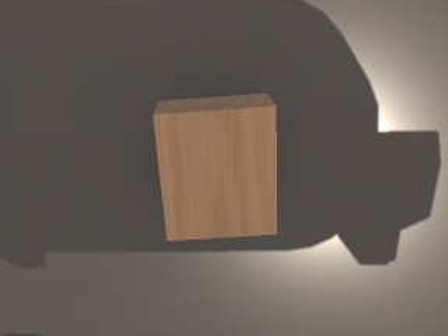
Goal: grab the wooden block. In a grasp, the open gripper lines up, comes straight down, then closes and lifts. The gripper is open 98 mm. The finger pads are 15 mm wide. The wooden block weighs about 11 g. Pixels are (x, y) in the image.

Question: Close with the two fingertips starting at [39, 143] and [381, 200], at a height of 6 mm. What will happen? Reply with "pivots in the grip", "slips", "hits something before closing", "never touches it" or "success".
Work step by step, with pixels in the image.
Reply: Way in: clear.
The fingers overlap it by 11 mm from their tips.
Width at the pads: 34 mm
Once gripped, the pads press on it about 5° from head-on.
Weight: about 11 g
Center of mass: [217, 167], 3 mm horizontally from the middle of where it's gripped
The pads can hold that.
Answer: success
